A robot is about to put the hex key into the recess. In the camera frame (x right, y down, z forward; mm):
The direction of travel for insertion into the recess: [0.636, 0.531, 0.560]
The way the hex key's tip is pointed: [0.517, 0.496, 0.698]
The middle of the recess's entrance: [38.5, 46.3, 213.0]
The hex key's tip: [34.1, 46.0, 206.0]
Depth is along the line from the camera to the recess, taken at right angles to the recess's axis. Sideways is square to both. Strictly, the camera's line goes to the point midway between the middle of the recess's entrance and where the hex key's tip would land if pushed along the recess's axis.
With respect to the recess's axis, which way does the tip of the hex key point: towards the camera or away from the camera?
away

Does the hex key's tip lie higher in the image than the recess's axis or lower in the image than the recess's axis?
lower

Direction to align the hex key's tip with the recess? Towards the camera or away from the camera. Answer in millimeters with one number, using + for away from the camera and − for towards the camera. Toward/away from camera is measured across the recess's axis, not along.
3.6
